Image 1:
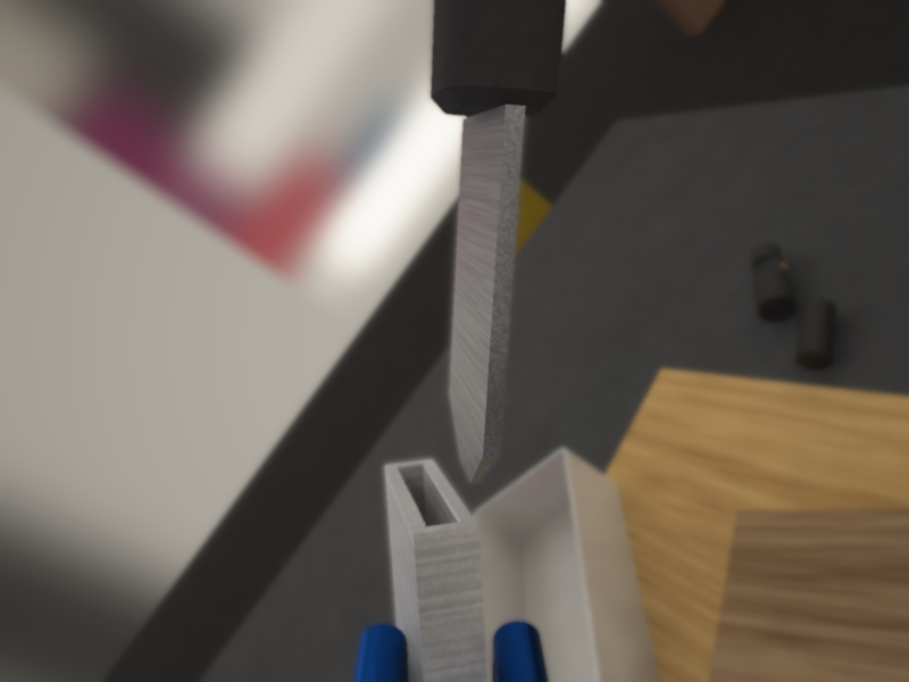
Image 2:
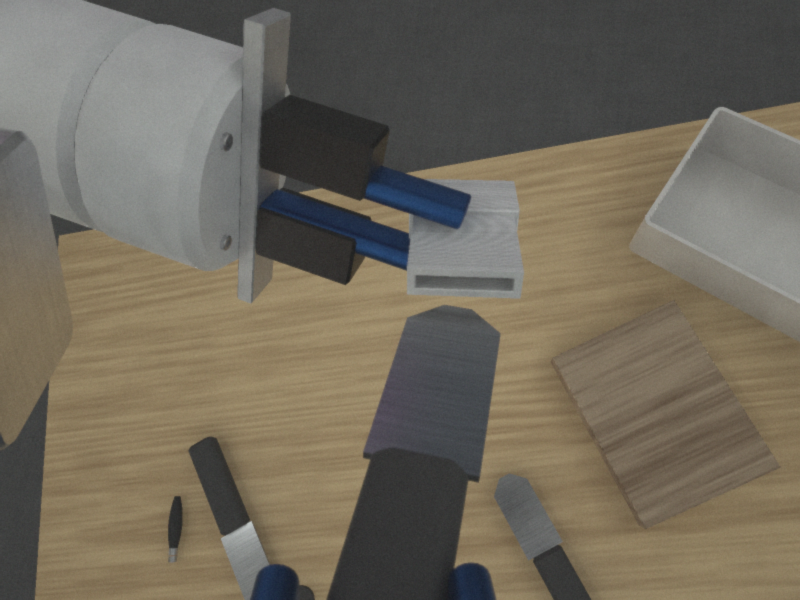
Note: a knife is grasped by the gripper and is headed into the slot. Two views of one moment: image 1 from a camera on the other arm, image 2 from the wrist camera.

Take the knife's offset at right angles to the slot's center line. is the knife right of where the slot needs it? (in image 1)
yes

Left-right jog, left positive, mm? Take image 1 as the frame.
6.7 mm

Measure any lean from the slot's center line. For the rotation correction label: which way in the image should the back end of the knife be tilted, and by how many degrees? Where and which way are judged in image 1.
Left, 5.9°

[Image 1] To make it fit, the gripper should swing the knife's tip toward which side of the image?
Right

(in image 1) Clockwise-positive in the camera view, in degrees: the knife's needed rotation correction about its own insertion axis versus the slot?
-2.3°

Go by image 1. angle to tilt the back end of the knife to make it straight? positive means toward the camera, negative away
-7.8°

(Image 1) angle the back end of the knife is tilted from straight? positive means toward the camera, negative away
+7.8°

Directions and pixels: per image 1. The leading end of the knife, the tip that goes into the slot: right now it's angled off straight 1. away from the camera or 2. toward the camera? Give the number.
1
